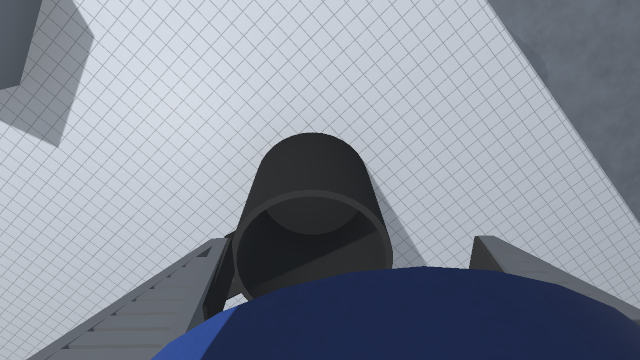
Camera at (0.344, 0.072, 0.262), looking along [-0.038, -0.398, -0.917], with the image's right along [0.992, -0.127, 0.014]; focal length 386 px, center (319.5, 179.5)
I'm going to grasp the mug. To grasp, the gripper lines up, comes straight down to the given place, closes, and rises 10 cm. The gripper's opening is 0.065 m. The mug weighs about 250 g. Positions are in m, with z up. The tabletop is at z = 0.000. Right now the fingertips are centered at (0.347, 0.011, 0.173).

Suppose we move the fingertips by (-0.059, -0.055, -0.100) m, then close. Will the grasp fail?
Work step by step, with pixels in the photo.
Open fingertips: (187, 245) and (300, 244)
Their height above the table: 0.073 m
Way in: clear.
The fingers overlap it by 0.022 m from their tips.
Width at the pads: 0.003 m
Once gripped, the pads press on it head-on.
Weight: about 250 g
Center of mass: (304, 217), 0.035 m horizontally from the middle of where it's gripped
The pads can hold that.
Answer: No.

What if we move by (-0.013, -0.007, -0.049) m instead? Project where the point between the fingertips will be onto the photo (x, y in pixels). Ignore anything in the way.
(311, 200)

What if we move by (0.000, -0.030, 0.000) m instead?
(361, 336)

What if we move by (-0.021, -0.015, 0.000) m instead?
(283, 304)

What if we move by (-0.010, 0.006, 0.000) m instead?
(315, 238)

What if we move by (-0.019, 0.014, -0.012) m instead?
(280, 198)

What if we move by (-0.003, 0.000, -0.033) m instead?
(334, 200)
